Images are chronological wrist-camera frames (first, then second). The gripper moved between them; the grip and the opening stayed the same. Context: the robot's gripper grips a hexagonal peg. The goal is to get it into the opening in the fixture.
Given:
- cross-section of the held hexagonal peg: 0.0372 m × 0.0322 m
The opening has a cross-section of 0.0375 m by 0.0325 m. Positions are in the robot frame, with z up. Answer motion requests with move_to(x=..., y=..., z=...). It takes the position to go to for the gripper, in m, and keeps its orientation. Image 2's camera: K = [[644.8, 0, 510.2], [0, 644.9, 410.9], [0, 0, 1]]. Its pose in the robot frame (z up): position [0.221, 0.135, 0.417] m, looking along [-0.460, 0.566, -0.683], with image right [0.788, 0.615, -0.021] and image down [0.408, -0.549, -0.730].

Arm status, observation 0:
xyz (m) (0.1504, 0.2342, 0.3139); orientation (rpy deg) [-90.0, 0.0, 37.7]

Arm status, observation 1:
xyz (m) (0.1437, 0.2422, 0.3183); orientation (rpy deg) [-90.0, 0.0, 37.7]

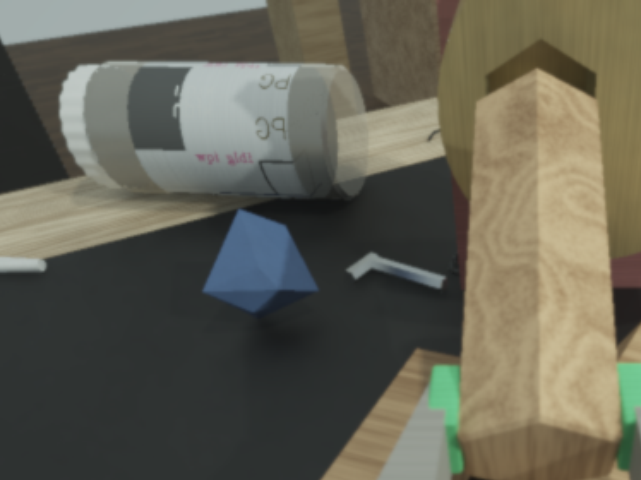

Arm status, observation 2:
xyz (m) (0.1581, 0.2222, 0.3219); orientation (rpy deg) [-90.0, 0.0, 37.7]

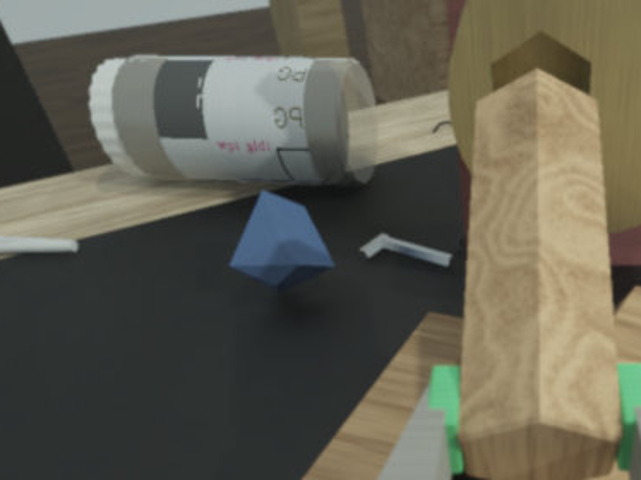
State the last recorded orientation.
[-90.0, 0.0, 37.7]
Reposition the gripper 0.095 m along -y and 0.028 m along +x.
move_to(x=0.1861, y=0.1272, z=0.3219)
